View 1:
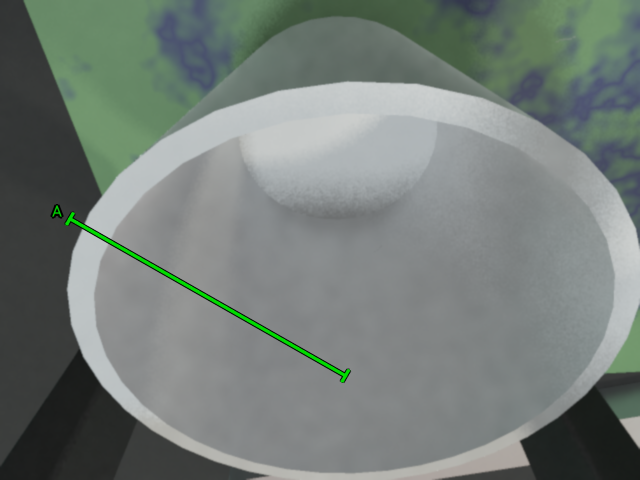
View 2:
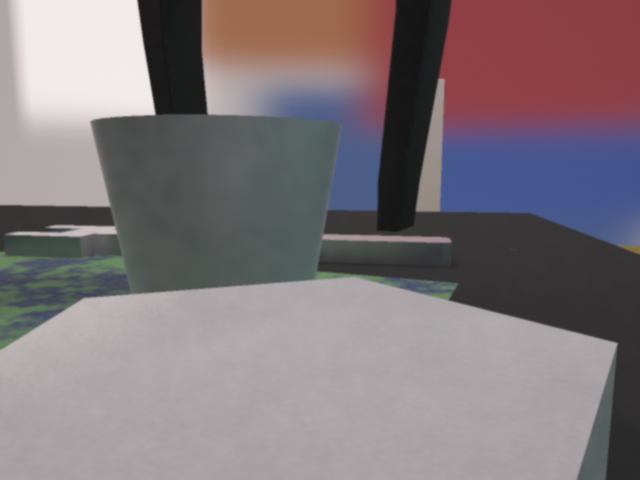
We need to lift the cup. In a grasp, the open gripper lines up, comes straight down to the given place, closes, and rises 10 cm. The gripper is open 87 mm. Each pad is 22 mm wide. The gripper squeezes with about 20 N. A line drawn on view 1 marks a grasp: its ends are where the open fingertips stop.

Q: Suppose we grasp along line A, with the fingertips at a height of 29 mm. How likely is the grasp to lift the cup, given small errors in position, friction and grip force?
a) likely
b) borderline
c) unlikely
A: c

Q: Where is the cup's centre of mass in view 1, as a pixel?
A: (341, 202)
